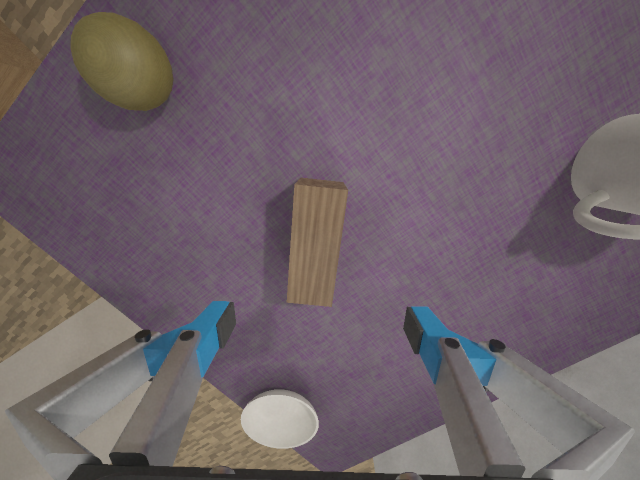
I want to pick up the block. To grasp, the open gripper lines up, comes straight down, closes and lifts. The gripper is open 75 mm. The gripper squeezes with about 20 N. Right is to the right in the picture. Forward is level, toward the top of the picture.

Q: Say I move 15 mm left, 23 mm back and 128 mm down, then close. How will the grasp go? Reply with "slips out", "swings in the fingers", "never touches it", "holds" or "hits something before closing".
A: holds

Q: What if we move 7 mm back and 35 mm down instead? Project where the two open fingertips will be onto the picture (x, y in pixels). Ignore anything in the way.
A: [256, 287] and [384, 290]

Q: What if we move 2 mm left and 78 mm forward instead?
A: [201, 118] and [424, 123]

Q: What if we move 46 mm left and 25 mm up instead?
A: [82, 355] and [295, 361]

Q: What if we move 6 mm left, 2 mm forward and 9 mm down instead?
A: [228, 296] and [386, 300]

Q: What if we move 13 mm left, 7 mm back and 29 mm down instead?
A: [231, 292] and [364, 295]

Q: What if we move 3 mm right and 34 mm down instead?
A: [260, 275] and [391, 279]

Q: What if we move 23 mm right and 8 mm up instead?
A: [283, 324] and [466, 330]

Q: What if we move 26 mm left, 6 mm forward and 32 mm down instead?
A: [207, 268] and [341, 271]
